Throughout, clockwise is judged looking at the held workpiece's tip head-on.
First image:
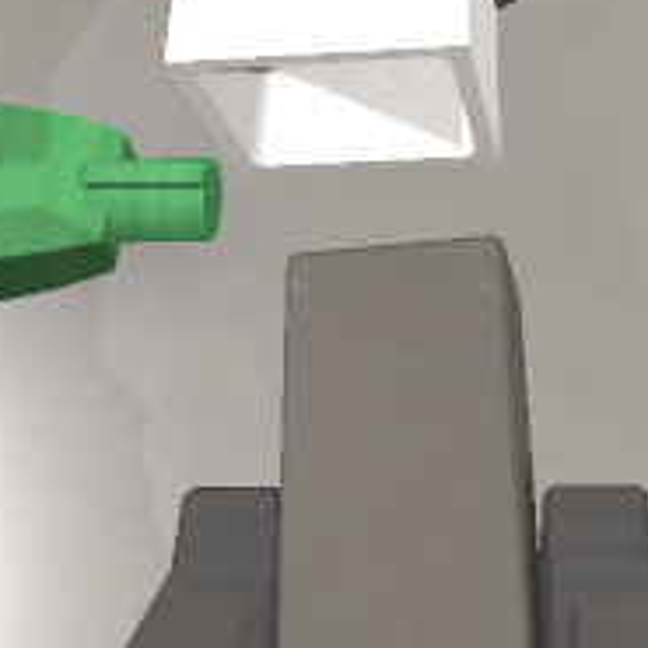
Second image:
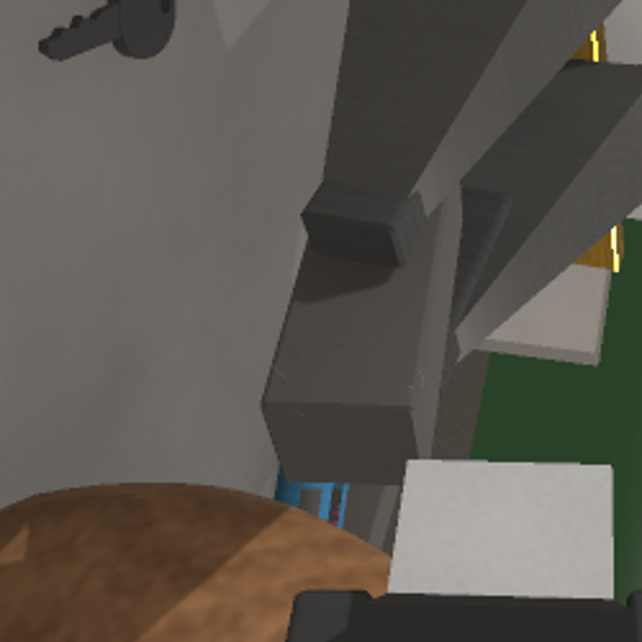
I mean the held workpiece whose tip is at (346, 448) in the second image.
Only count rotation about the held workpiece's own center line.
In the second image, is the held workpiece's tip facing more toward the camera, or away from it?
toward
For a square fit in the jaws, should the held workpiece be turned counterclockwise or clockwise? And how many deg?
6 deg counterclockwise
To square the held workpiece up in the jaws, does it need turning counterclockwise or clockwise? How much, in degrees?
6 deg counterclockwise
